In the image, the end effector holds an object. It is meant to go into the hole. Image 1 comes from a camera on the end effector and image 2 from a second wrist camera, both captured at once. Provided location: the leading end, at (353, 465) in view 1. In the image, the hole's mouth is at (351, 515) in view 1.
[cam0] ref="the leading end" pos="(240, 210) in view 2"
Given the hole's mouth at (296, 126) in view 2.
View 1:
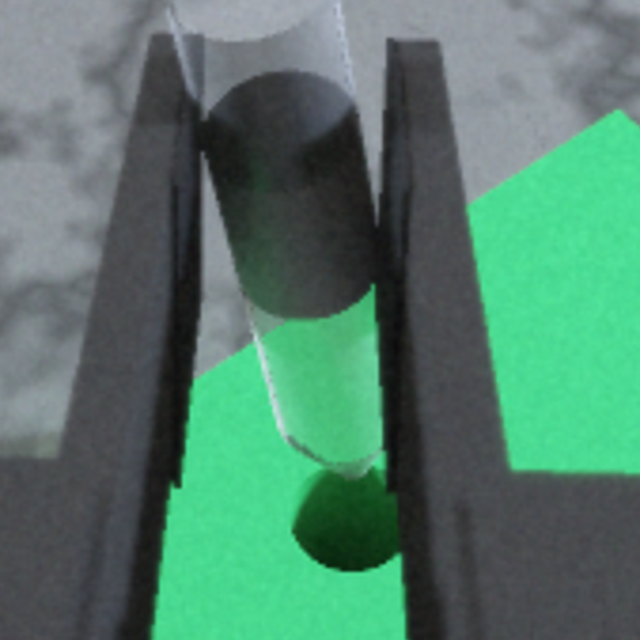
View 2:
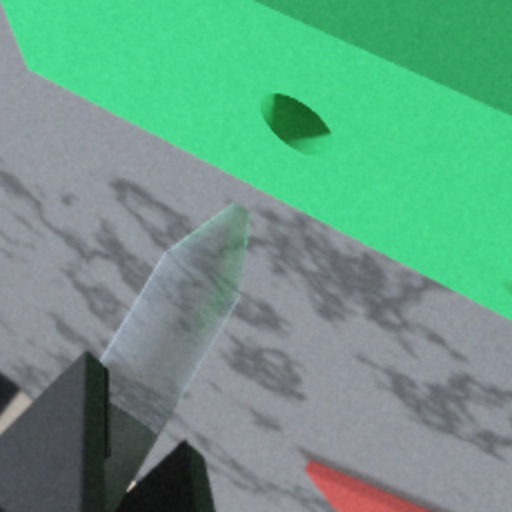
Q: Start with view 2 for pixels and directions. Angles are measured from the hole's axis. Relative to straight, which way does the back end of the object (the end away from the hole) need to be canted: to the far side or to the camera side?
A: Camera side
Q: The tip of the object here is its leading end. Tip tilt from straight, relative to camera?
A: 2° toward the camera.
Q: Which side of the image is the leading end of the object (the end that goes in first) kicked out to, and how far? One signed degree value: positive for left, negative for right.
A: 7°
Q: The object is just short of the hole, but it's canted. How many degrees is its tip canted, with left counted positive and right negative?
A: +7°
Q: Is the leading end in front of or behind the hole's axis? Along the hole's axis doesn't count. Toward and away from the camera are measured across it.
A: in front
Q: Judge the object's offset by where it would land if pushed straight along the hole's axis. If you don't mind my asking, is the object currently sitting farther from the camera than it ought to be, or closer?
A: closer
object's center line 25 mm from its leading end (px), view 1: (319, 308)
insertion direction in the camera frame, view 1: [0.01, 0.63, 0.78]
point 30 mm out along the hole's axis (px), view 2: (167, 293)
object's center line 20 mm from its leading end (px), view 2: (164, 338)
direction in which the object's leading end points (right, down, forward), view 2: [0.51, -0.85, 0.12]
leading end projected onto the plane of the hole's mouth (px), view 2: (309, 120)
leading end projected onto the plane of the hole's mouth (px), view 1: (350, 548)
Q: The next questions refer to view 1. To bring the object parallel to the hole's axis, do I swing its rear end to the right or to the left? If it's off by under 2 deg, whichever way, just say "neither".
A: right
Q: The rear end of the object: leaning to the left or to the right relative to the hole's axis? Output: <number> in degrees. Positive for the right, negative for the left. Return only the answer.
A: -7
